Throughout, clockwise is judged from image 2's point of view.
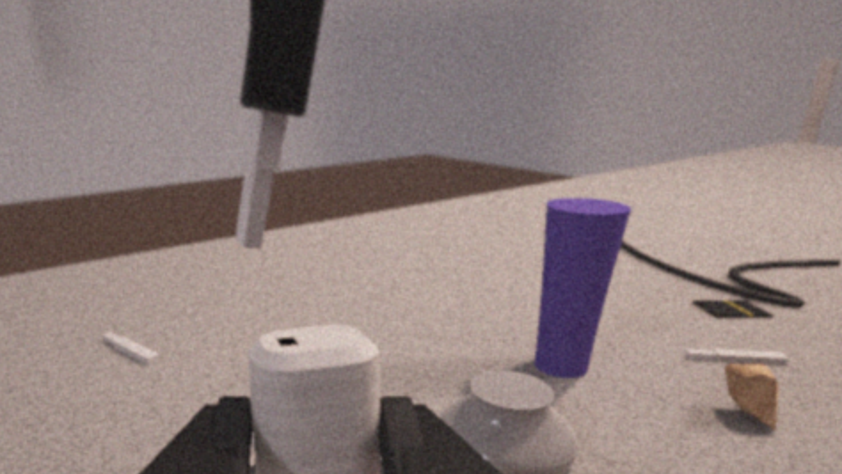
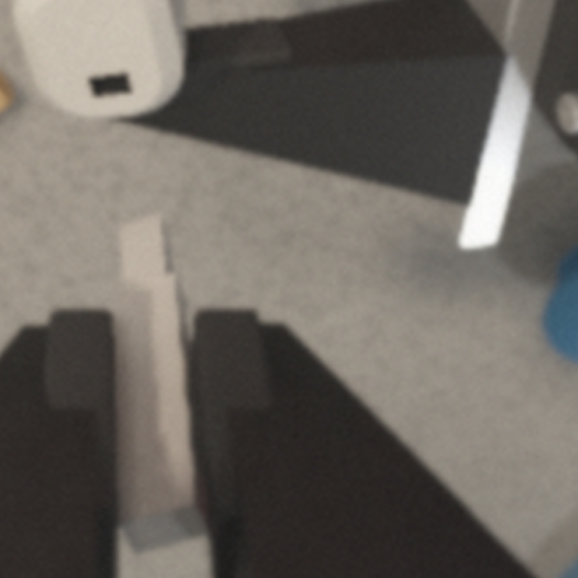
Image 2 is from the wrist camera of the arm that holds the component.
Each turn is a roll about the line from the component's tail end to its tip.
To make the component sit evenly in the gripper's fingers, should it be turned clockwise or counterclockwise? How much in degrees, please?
22° clockwise
